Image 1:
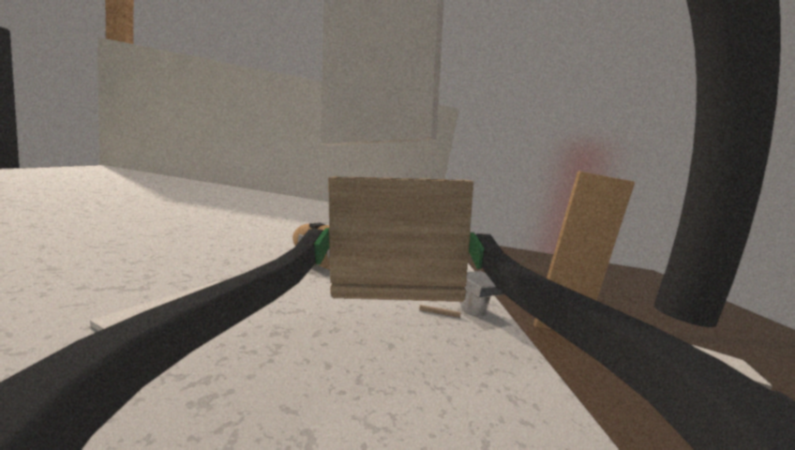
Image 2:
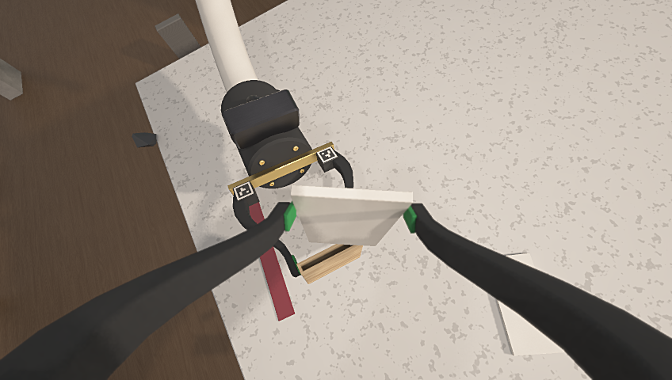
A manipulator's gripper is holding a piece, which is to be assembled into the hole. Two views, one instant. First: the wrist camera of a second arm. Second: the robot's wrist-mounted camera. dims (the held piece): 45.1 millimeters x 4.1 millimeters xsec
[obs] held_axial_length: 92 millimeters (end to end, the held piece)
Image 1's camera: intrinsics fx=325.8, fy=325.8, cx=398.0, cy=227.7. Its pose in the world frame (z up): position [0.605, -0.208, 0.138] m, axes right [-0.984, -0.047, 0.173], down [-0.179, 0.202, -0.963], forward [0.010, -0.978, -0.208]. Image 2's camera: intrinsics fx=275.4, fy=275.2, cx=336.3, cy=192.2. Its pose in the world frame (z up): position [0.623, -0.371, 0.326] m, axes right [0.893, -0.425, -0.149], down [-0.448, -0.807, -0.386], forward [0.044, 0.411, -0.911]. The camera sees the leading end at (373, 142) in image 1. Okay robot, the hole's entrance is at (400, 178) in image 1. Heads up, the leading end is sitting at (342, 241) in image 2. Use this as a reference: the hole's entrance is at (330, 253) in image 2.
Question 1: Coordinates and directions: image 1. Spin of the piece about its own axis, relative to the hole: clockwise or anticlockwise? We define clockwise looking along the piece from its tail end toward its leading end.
clockwise
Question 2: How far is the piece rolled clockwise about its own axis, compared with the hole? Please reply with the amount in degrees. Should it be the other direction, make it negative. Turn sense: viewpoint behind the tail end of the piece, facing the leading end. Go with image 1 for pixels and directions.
+31
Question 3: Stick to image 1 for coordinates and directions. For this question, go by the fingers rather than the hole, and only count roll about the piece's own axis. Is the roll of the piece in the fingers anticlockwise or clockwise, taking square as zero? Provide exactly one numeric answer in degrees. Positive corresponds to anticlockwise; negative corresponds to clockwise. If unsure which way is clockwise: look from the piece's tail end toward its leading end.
-2
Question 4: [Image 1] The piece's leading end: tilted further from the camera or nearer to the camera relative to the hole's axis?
nearer
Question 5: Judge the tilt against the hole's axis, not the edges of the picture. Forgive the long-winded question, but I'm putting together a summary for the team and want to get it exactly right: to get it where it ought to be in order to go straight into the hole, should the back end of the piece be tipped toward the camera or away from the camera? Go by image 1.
Toward
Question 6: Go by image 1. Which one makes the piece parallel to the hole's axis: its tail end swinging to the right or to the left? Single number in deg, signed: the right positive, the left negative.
-1
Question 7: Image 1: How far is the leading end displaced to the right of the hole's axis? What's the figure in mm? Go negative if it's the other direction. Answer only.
-9.7
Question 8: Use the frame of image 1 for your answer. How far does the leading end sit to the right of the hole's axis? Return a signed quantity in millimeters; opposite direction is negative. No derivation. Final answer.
-9.7
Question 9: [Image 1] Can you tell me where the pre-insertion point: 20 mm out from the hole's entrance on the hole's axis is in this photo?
(402, 119)
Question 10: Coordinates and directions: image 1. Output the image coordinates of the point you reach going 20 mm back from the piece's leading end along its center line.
(375, 81)
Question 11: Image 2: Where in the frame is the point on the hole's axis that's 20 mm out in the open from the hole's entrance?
(329, 245)
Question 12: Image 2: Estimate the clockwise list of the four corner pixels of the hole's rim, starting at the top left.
(300, 265), (357, 236), (360, 241), (302, 271)
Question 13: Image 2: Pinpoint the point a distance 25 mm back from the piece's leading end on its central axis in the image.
(343, 233)
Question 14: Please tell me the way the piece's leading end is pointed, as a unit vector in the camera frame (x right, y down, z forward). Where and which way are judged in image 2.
[-0.02, 0.36, 0.93]
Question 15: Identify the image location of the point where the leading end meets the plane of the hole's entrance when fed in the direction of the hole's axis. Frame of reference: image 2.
(342, 246)
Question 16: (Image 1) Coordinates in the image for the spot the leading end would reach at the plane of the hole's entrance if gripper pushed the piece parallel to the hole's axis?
(373, 178)
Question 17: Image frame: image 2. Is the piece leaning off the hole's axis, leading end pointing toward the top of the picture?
yes
